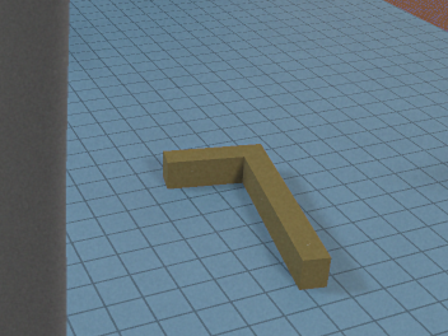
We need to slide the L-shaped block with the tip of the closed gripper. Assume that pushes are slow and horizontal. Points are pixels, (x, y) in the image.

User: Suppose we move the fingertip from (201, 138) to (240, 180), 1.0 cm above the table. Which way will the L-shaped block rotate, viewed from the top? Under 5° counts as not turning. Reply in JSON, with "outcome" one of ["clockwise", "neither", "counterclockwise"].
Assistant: {"outcome": "neither"}
